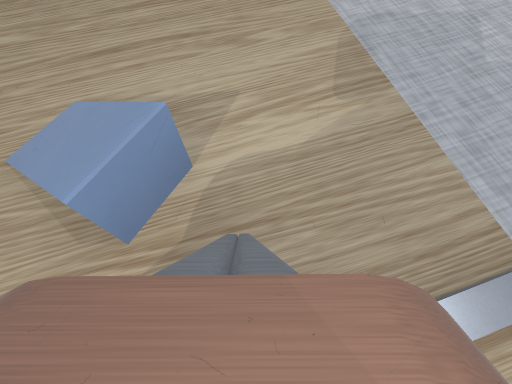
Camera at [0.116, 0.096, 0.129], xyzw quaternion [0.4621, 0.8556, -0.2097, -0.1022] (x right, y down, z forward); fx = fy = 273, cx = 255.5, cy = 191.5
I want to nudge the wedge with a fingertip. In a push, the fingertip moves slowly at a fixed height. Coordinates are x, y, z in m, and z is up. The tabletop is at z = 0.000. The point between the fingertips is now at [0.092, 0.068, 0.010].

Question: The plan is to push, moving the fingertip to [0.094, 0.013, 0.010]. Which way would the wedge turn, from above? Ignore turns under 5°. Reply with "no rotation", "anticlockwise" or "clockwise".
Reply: no rotation

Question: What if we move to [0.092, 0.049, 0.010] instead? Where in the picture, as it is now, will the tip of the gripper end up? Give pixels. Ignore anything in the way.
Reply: [205, 218]

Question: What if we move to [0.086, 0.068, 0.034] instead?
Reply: [242, 208]

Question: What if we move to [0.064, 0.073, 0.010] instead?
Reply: [279, 199]
